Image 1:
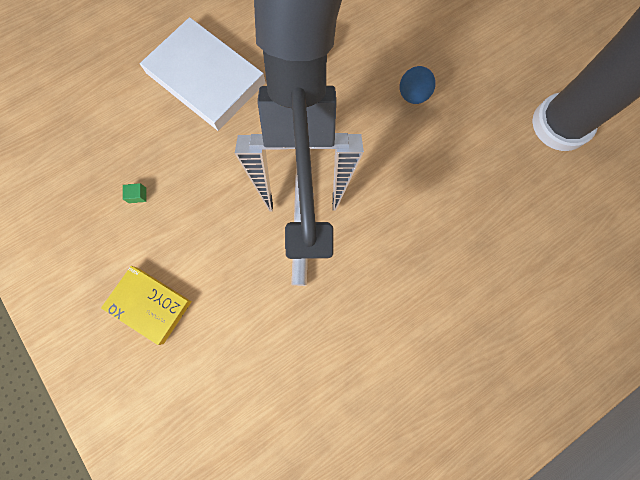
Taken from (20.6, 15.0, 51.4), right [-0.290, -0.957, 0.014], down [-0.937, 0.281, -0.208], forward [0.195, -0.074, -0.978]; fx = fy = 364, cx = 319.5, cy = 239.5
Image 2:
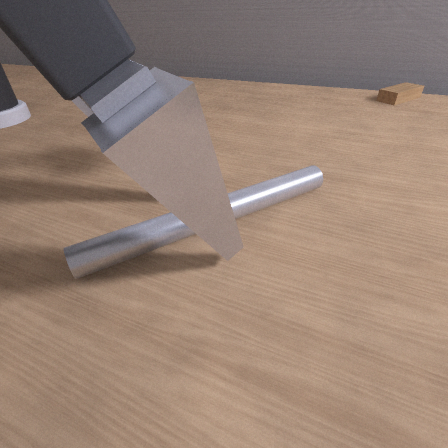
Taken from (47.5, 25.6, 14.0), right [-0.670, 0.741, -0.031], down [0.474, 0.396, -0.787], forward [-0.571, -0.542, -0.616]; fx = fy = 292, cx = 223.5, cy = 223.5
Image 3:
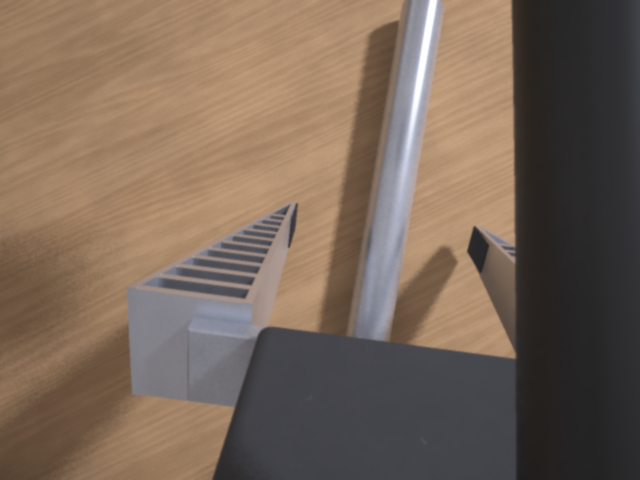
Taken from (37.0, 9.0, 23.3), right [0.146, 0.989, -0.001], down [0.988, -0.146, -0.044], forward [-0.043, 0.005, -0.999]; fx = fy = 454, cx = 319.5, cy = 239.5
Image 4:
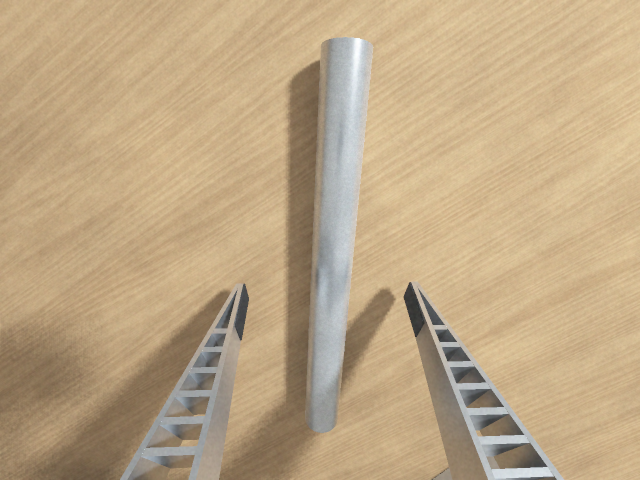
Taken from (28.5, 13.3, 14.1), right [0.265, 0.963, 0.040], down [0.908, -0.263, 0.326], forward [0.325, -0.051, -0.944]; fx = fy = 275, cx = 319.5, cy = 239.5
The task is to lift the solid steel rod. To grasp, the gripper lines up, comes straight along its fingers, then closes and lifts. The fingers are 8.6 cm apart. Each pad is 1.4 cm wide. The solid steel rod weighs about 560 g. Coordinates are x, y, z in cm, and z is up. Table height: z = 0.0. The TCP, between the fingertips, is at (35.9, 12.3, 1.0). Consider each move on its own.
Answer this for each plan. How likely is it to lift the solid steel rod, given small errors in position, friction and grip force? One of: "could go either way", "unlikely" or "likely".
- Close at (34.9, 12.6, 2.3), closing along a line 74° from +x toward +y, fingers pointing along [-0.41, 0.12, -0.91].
unlikely
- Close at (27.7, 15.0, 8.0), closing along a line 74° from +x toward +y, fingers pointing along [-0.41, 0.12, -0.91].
unlikely
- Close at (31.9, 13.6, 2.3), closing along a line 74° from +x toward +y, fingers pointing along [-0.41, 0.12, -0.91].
unlikely
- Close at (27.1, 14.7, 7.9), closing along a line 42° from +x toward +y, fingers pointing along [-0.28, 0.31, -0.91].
unlikely
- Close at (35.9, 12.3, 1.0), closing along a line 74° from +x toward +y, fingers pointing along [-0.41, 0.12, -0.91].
likely
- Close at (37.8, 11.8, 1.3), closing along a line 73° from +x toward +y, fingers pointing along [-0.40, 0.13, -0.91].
could go either way
